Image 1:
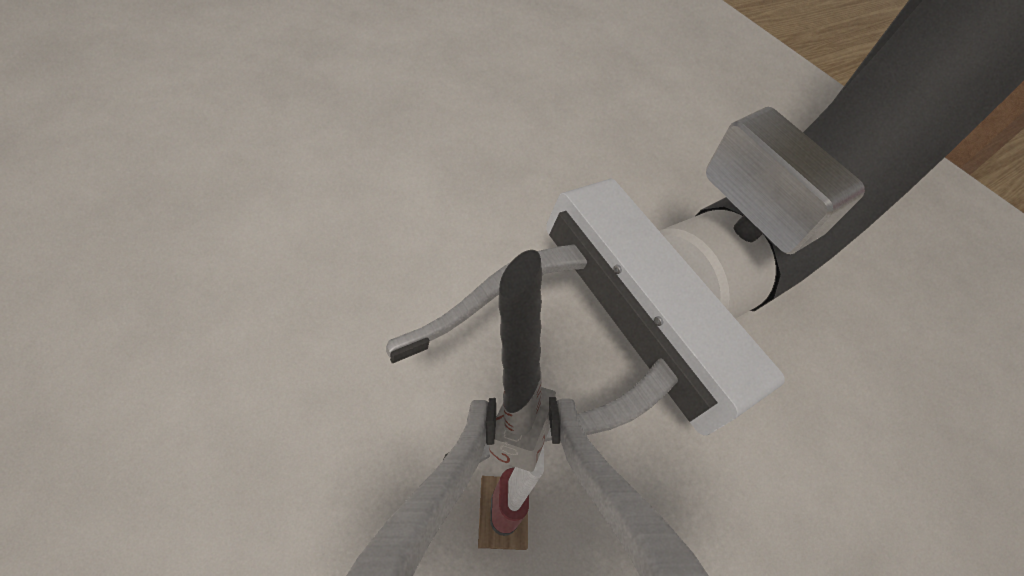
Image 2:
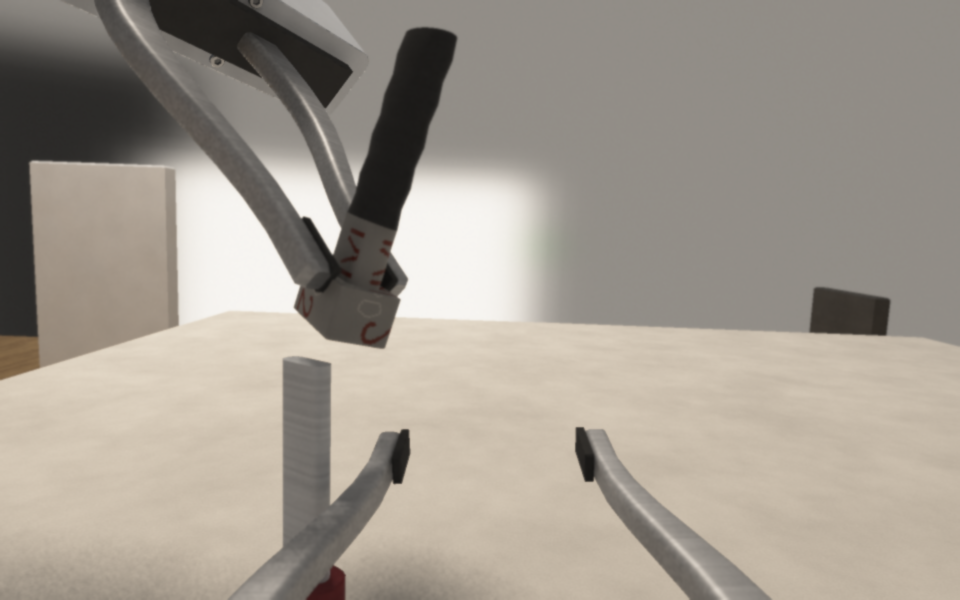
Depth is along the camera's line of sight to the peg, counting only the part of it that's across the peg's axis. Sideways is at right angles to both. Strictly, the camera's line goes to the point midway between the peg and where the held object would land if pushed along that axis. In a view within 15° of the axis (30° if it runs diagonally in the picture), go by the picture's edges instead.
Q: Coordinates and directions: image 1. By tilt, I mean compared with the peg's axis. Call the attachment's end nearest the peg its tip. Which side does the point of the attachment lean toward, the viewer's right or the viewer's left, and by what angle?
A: The viewer's right, 15°

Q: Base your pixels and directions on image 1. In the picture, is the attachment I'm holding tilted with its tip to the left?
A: No

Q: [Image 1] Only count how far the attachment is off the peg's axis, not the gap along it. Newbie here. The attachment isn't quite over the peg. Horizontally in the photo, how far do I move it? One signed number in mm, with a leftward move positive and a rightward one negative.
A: -7.1 mm

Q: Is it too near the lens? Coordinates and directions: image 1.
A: No

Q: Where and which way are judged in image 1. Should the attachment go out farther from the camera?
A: No

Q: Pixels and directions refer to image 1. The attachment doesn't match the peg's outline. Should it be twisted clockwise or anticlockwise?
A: anticlockwise

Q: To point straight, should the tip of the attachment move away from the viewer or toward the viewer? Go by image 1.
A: away

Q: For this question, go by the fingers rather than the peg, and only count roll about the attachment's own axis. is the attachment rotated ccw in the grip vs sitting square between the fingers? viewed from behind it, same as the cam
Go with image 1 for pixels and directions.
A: no

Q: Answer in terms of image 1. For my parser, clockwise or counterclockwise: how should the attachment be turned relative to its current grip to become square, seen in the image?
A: counterclockwise
